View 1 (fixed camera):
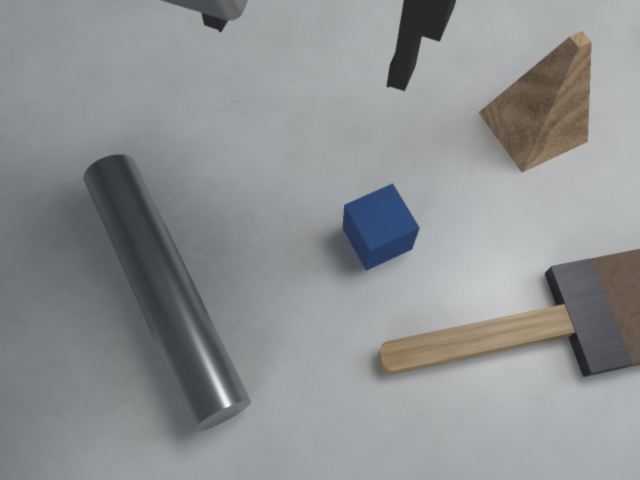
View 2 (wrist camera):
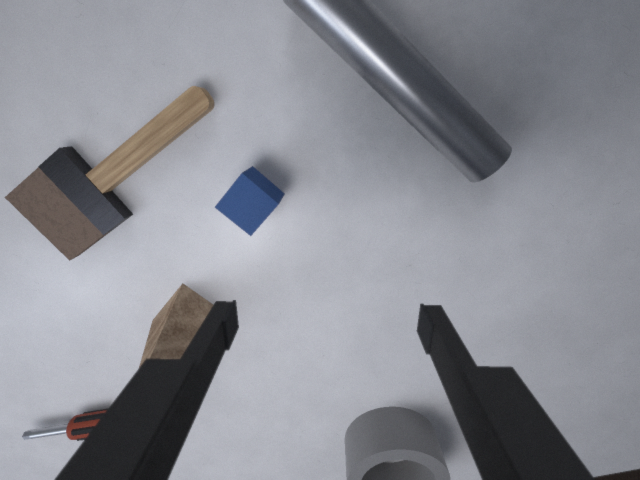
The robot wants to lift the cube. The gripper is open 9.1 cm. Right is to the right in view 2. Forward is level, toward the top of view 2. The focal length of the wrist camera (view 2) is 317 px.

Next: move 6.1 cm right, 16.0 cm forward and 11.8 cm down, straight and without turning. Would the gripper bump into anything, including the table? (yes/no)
yes

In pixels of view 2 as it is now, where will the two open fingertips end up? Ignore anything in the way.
[353, 9] and [492, 8]
